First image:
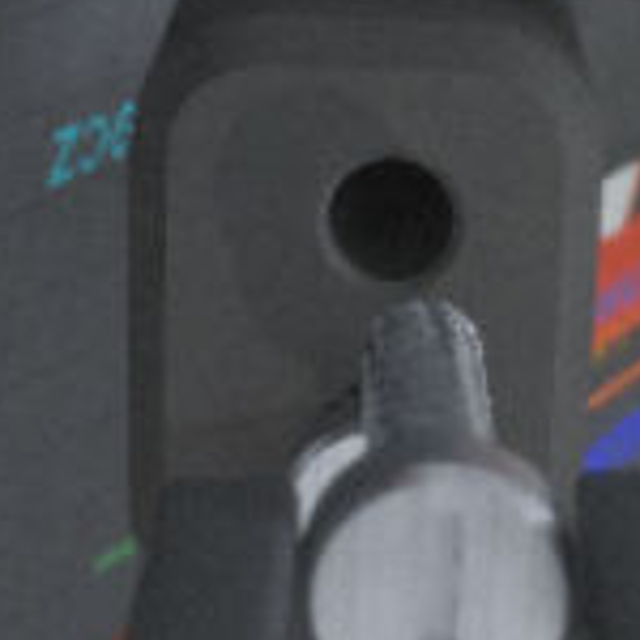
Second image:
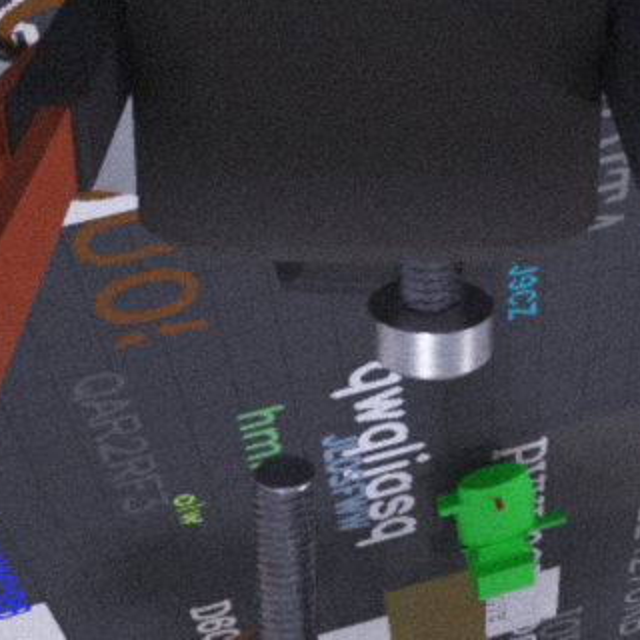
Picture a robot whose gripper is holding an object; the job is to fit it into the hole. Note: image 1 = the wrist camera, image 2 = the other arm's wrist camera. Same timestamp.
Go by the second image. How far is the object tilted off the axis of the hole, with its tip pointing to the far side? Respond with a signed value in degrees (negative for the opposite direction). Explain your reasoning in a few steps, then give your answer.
Tip at [284, 471]
10 mm back along its center line: [286, 566]
If it were straight, that would be at [286, 565]
The difference has a component of 1.2 px to the near side
At about 6.83 px/mm, that's 1.2 / 6.83 = 0.2 mm
Its tail end leans asin(0.2 / 10) = 1° that way, so its tip points to the far side
Final answer: 1
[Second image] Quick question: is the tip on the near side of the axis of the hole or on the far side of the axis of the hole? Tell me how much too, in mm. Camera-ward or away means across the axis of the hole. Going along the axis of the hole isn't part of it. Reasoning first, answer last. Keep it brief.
The second image: tip at [284, 471], hole at [278, 213]
The first image: tip at [422, 353], hole at [390, 223]
Let g be the gap along the axis, d the offset away from the second image's camera, and s the offset to the right in the second image
s ≈ 0.0 mm
In the second image it looks 23.5 mm out along the axis: 0.92 g - 0.39 d = 23.5
In the first image it looks 1.8 mm across the axis (right is positive): -1.0 d - 0.09 s = 1.8
Solving: g = 24.8 mm, d = -1.8 mm
Final answer: near side, 1.8 mm
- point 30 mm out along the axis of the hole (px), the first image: [385, 380]
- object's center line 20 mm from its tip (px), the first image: [431, 486]
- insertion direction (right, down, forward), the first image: [0.01, -0.39, 0.92]
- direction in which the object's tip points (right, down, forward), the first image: [-0.01, -0.39, 0.92]
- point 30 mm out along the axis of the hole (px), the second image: [285, 509]
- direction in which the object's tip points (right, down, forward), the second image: [0.00, -0.97, -0.25]
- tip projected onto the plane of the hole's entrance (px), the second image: [279, 221]
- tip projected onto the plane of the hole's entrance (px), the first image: [421, 227]
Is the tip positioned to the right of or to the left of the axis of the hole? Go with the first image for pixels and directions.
right
